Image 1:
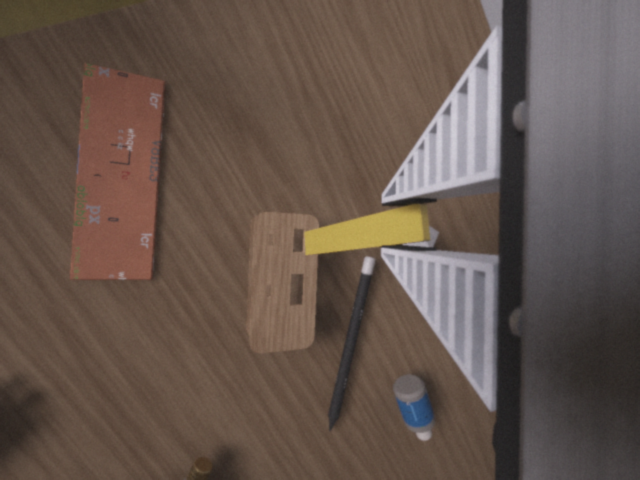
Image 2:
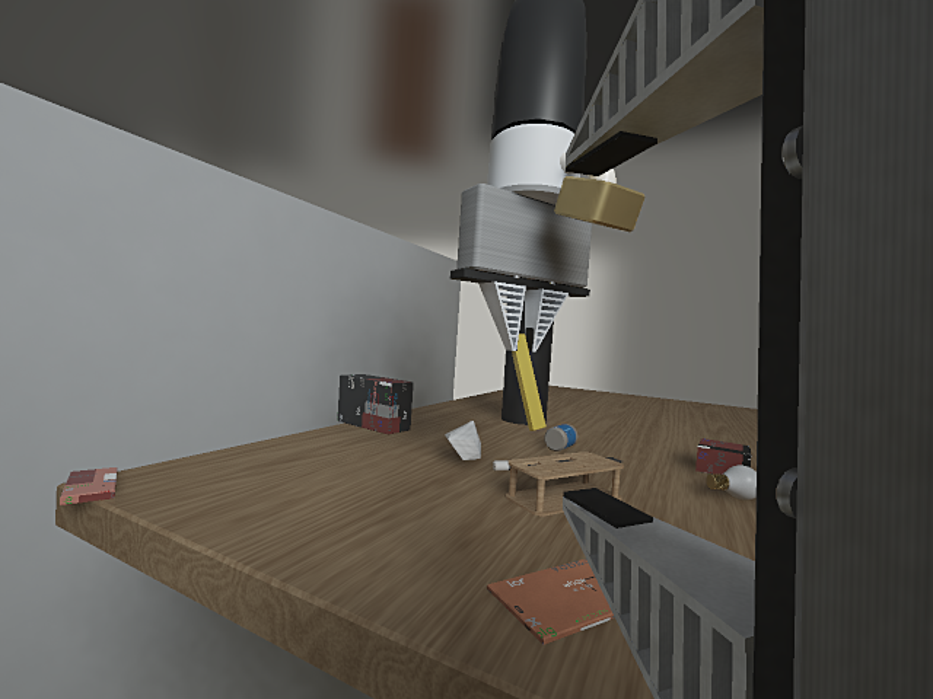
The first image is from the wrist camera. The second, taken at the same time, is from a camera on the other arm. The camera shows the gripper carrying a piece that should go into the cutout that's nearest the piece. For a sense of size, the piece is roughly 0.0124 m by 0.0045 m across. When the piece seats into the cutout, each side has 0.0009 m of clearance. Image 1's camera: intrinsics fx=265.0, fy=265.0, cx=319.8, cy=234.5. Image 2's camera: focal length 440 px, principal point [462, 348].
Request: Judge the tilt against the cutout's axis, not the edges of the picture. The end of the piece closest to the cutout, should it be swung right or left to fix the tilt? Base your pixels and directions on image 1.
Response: It should be swung right.

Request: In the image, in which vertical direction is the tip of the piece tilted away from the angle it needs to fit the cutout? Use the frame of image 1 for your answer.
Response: Down

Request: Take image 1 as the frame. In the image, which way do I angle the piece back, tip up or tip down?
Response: Tip up

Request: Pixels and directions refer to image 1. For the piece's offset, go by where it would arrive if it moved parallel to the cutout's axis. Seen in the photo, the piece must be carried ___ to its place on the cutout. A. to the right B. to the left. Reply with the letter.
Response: A

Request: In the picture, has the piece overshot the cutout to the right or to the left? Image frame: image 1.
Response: It has overshot to the left.
